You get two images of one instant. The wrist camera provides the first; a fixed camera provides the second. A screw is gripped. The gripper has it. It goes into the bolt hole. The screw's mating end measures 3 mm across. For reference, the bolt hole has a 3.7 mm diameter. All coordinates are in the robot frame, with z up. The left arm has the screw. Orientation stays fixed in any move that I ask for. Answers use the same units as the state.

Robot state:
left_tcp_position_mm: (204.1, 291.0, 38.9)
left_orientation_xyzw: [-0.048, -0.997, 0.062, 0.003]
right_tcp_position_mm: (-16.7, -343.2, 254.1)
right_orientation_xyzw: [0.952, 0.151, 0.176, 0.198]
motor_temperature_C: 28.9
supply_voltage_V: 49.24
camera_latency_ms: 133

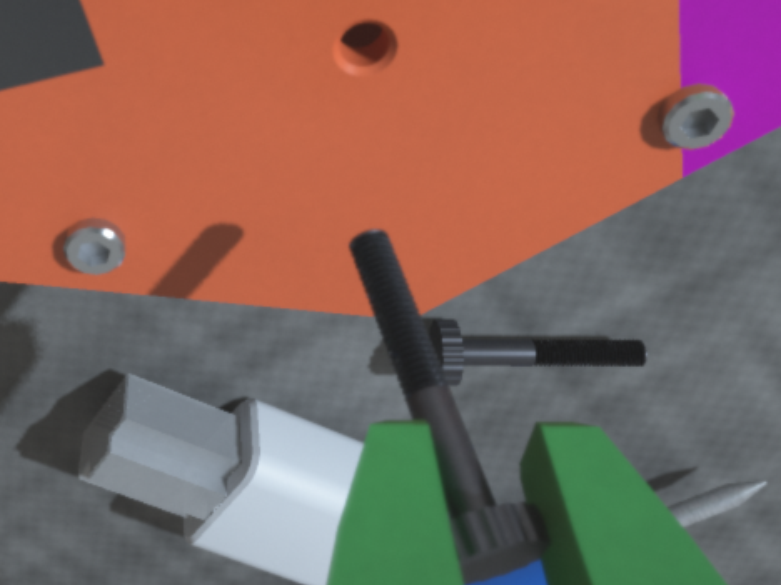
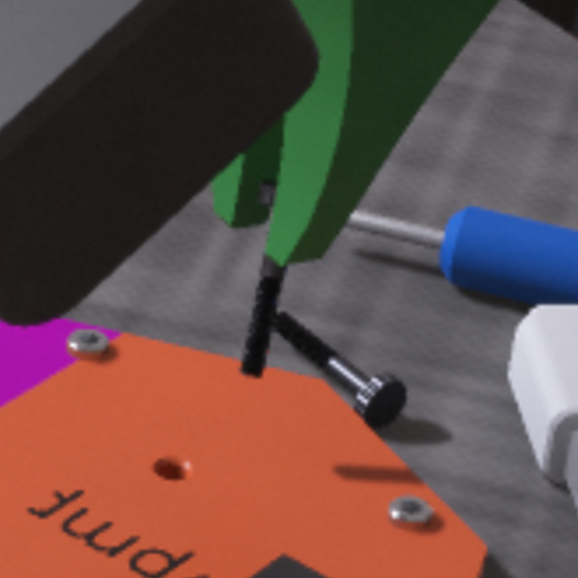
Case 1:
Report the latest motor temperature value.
28.9 C
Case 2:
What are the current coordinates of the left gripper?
(204.1, 291.0, 38.9)
